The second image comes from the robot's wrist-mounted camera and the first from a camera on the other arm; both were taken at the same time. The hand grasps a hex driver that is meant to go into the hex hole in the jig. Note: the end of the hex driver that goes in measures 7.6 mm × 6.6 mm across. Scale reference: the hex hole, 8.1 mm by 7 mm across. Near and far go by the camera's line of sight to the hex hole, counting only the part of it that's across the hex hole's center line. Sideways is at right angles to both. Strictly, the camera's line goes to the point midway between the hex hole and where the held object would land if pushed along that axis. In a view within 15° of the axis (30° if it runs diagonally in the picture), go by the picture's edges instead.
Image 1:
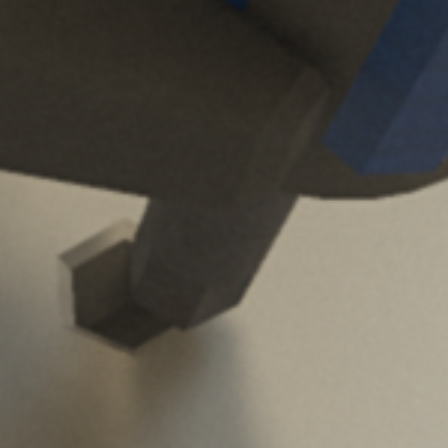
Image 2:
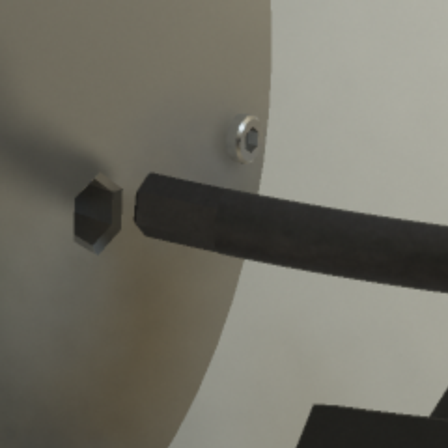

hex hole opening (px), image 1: [129, 286]
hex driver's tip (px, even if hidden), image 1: [184, 274]
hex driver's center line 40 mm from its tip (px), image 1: [305, 26]
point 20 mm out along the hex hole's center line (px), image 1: [126, 105]
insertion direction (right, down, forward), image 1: [-0.03, 0.51, 0.86]
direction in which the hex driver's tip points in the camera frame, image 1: [-0.17, 0.29, 0.94]
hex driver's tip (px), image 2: [144, 203]
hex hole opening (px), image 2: [98, 214]
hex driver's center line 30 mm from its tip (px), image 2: [397, 252]
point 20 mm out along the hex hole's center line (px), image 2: [241, 259]
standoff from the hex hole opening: 4.2 mm
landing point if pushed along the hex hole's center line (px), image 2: [116, 194]
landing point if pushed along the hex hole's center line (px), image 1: [184, 309]
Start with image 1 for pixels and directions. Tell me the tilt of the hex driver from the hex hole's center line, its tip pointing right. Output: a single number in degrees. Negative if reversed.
-7.8
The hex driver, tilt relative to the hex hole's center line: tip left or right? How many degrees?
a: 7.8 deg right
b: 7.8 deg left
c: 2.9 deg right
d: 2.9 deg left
b
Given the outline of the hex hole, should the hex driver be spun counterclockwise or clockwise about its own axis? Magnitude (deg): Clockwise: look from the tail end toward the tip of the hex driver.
counterclockwise, 5.0 deg
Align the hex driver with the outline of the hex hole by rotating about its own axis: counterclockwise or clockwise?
counterclockwise
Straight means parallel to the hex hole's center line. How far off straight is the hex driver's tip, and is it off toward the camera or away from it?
13.2°, away from the camera
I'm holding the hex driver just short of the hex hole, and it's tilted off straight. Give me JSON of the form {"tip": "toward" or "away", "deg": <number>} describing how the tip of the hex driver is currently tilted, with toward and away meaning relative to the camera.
{"tip": "away", "deg": 13.2}
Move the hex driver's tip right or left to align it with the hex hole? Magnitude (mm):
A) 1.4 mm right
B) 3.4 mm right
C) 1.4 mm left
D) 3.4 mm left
D
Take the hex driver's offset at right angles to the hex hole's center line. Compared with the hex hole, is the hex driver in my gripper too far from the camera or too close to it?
It's too close to the camera.
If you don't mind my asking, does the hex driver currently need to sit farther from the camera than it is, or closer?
farther
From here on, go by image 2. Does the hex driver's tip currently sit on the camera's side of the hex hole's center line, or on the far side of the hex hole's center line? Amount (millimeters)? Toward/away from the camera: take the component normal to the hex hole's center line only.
far side, 2.4 mm
